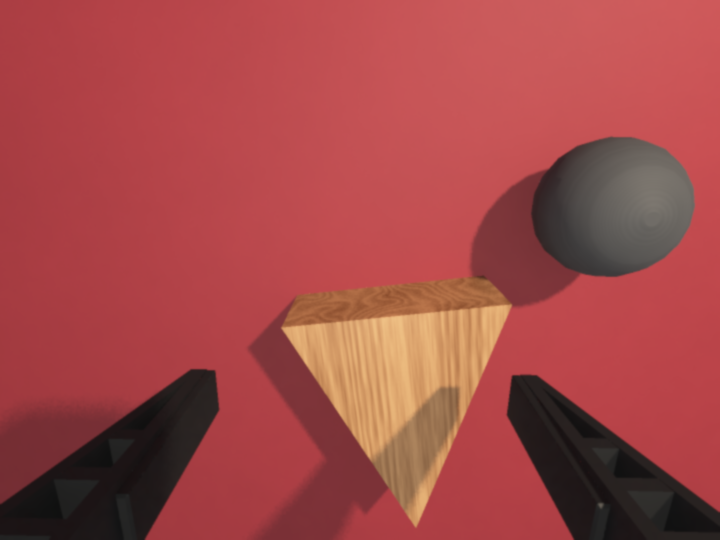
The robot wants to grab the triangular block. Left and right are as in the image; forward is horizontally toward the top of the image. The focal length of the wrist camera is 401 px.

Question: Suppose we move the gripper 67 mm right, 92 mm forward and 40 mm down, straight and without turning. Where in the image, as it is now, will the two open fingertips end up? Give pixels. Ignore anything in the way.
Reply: [446, 62] and [710, 64]

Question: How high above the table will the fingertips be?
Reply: 18 mm

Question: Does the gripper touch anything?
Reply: Yes
